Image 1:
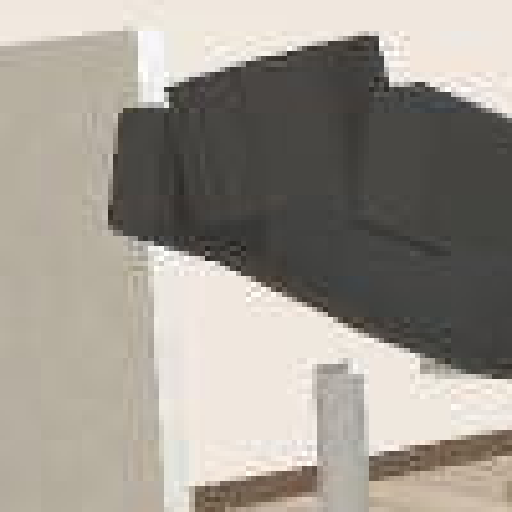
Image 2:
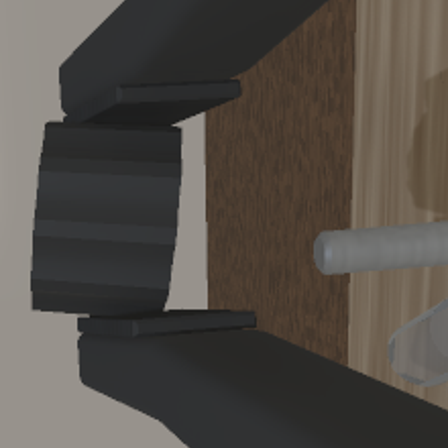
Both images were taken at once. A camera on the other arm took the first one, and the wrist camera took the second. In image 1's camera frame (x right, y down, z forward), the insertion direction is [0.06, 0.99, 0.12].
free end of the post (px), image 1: (338, 364)
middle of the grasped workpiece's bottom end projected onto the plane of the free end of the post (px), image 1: (312, 360)
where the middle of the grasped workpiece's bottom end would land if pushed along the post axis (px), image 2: (323, 209)
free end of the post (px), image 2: (319, 253)

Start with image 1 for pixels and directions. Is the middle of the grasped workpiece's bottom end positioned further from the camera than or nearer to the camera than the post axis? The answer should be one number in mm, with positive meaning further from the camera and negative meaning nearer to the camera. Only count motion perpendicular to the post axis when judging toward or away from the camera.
5.4

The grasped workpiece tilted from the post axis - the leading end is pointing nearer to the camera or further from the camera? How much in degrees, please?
nearer, 1°
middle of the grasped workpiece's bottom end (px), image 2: (169, 223)
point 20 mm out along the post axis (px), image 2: (162, 266)
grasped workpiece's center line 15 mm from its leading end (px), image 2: (54, 216)
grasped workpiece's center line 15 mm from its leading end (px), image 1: (274, 76)
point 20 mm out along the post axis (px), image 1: (329, 193)

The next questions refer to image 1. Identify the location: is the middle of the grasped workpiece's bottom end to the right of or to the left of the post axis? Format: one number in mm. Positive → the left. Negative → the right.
3.0

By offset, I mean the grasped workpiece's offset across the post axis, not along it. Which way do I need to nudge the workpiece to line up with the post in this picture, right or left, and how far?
Right, 3.0 mm

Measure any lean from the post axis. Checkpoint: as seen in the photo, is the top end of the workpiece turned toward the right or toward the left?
left

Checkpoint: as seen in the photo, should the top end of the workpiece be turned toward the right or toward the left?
right
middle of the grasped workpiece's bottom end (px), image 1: (304, 200)

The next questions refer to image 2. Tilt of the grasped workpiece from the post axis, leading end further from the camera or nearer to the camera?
nearer

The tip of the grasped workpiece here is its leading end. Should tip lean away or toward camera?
away
